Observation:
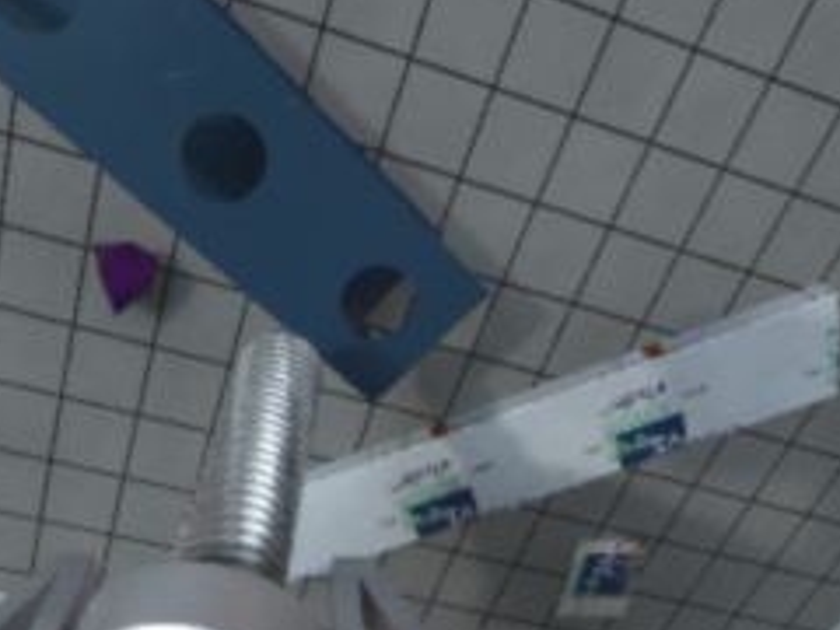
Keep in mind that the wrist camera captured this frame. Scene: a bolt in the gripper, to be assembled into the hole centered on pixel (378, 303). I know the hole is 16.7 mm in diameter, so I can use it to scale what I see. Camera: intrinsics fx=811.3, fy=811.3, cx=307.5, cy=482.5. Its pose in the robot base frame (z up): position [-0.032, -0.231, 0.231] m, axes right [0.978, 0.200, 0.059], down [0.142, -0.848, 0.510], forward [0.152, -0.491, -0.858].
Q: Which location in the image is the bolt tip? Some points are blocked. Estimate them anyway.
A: (280, 367)

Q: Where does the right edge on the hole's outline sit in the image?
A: (416, 293)

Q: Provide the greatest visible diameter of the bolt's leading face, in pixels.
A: 78

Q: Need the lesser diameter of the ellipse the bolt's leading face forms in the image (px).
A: 68

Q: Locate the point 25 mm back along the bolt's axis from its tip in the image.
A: (261, 443)

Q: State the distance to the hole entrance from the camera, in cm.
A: 17.9 cm

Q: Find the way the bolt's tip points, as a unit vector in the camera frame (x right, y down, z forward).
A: [0.10, -0.60, 0.79]

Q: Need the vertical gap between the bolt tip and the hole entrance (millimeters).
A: 28

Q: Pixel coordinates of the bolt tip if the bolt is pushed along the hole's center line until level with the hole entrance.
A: (276, 317)

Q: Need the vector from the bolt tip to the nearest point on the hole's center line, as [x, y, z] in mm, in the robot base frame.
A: [20.9, 6.8, 0.0]

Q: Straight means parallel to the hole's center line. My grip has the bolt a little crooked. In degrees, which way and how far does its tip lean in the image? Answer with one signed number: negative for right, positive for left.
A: -10°

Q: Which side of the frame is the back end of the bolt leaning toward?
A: Left

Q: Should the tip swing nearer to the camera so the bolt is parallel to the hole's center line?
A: no

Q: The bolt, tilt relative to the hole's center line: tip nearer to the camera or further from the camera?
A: nearer

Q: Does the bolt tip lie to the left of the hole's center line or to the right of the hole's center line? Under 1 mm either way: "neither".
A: left

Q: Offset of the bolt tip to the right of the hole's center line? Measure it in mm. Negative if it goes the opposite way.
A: -22

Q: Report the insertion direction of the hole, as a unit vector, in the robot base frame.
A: [0.00, 0.00, -1.00]
